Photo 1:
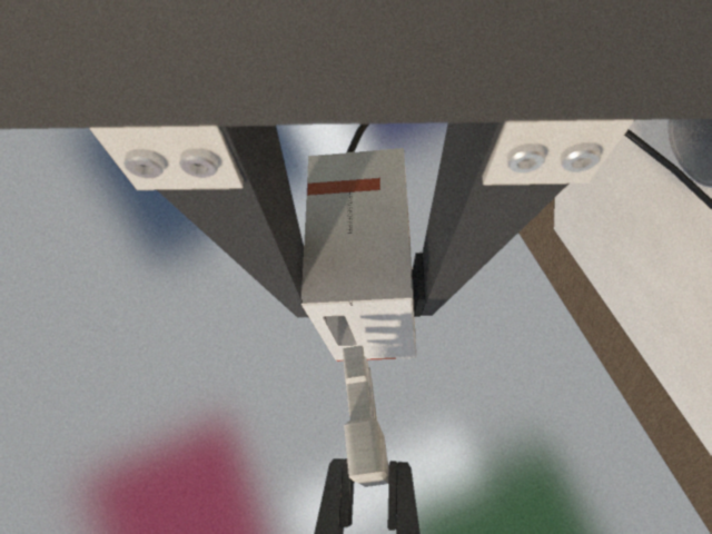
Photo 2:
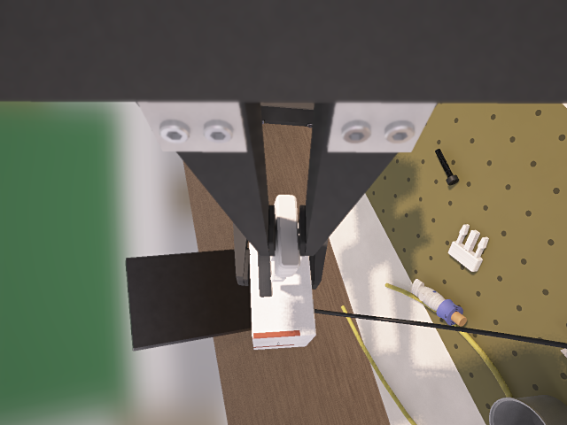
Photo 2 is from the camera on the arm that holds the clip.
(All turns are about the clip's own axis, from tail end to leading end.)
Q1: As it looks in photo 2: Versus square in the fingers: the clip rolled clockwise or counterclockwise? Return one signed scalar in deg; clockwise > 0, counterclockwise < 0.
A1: -3
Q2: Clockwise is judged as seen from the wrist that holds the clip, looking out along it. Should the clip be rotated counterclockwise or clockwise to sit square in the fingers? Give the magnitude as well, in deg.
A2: clockwise, 3°
